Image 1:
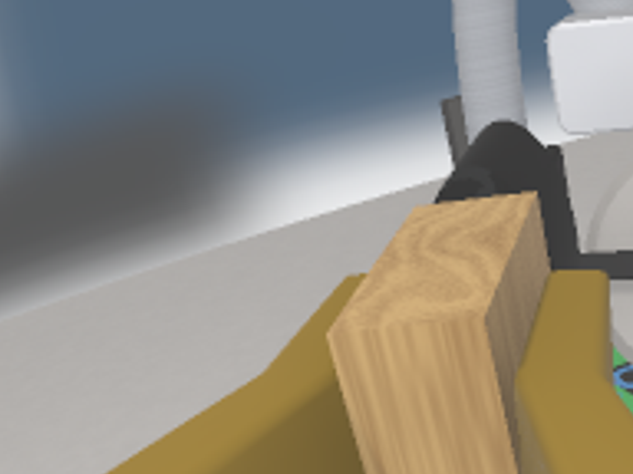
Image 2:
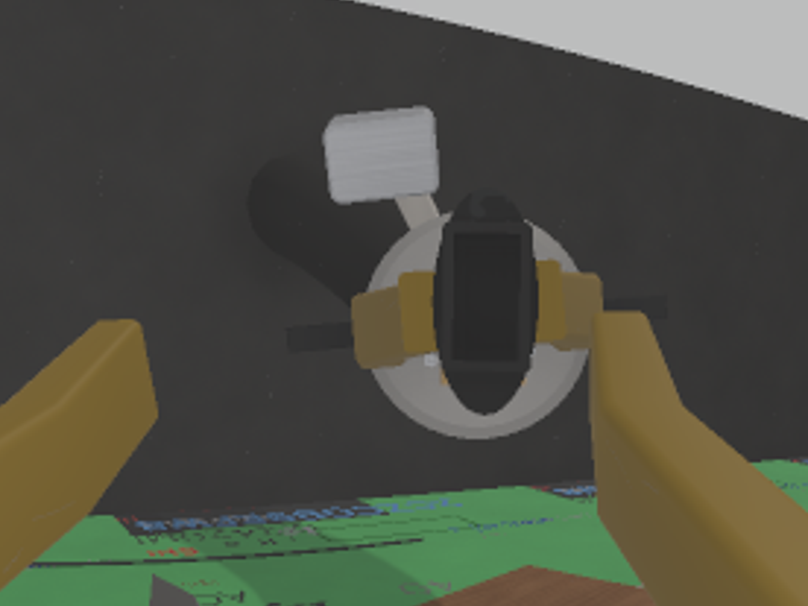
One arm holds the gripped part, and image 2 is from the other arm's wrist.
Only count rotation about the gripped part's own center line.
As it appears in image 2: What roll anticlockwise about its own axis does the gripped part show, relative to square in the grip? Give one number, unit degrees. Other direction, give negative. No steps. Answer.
-6
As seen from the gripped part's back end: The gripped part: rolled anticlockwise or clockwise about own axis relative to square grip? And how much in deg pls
6° anticlockwise
